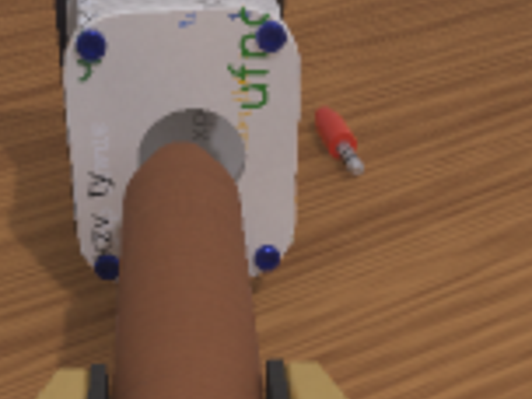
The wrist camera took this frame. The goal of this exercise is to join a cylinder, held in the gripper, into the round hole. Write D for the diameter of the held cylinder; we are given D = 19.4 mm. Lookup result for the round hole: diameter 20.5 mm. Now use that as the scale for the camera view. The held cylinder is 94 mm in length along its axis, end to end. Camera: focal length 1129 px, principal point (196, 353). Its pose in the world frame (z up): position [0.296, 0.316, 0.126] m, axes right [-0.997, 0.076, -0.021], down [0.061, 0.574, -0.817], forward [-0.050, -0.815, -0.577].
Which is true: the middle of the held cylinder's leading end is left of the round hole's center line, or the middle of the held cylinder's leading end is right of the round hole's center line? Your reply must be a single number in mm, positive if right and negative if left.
-2.3

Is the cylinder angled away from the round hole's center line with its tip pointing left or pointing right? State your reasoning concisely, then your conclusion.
Tip at (180, 174)
50 mm back along its center line: (186, 337)
If it were straight, that would be at (204, 336)
The difference has a component of 18.6 px left
At about 7.31 px/mm, that's 18.6 / 7.31 = 2.5 mm
Its back end leans asin(2.5 / 50) = 3° that way, so its tip points right
Answer: right

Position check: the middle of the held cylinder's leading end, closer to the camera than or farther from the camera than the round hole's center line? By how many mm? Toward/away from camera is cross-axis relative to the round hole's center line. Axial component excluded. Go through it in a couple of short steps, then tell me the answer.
Tip at (180, 174), round hole at (191, 160)
Gap along the axis ≈ 15.9 mm
Pushed straight in, it lands at (175, 135)
Its miss has a component of 26.7 px closer to the camera
Scale that way ≈ 4.95 px/mm
Offset = 26.7 / 4.95 = 5.4 mm
Answer: closer, 5.4 mm

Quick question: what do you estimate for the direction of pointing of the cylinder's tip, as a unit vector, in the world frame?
[-0.05, -1.00, 0.00]

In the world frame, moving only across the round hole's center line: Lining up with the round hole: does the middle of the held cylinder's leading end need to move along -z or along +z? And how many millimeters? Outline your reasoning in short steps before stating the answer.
Move right ≈ 2.3 mm, along [-0.99, 0.00, 0.12]
Move farther from the camera ≈ 5.4 mm, along [-0.12, 0.00, -0.99]
z: 2.3 × 0.12 + 5.4 × -0.99 = -5.1 mm
Answer: -z, 5.1 mm

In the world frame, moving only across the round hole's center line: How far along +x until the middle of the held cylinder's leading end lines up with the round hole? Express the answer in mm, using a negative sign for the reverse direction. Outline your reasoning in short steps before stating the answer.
Move right ≈ 2.3 mm, along [-0.99, 0.00, 0.12]
Move farther from the camera ≈ 5.4 mm, along [-0.12, 0.00, -0.99]
x: 2.3 × -0.99 + 5.4 × -0.12 = -2.9 mm
Answer: -2.9

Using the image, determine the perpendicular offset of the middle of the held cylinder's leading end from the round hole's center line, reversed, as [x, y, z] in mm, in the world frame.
[-3.0, 0.0, -5.1]

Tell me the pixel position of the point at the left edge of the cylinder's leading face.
(146, 178)

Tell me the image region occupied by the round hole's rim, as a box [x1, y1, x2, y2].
[137, 108, 245, 208]

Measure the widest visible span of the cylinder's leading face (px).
70 px

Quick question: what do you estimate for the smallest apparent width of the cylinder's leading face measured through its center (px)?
63 px

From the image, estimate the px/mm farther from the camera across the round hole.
4.9

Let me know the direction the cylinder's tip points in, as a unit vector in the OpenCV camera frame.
[-0.03, -0.58, 0.82]
